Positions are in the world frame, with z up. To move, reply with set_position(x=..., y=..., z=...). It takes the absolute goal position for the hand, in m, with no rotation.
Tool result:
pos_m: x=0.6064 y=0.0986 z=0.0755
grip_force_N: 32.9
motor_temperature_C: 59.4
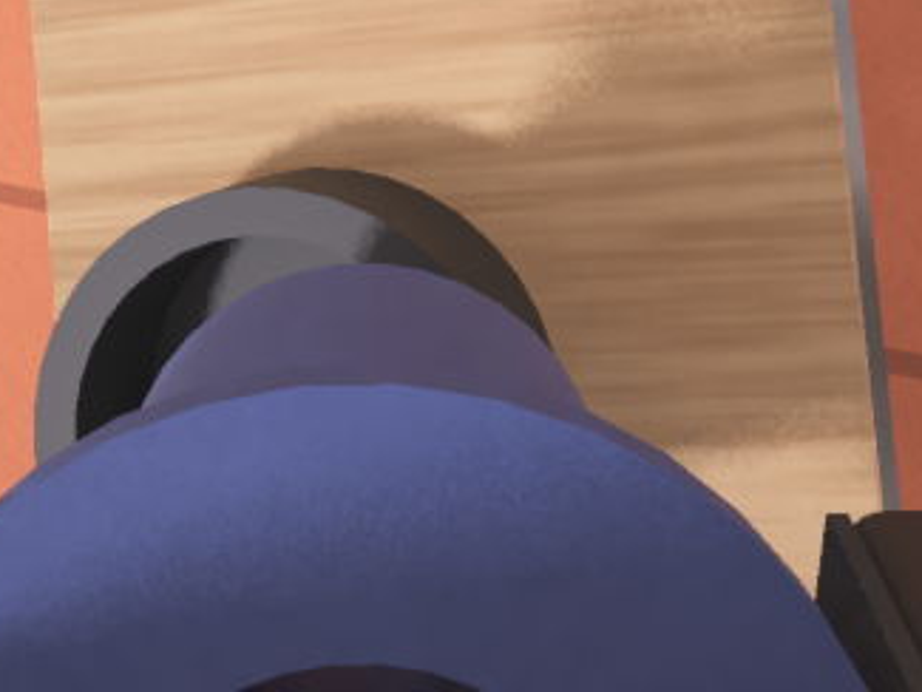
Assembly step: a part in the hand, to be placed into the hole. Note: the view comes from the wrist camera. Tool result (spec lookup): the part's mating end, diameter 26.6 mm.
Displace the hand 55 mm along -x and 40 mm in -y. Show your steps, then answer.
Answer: Now at x=0.6064 y=0.0986 z=0.0755
Move by x=-0.0550 y=-0.0400 z=0.0000
x: 0.6064 - 0.0550 = 0.5514
y: 0.0986 - 0.0400 = 0.0586
z: 0.0755 + 0.0000 = 0.0755
=> set_position(x=0.5514, y=0.0586, z=0.0755)
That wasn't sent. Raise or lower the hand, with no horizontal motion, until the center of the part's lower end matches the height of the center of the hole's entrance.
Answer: set_position(x=0.6064, y=0.0986, z=0.0623)
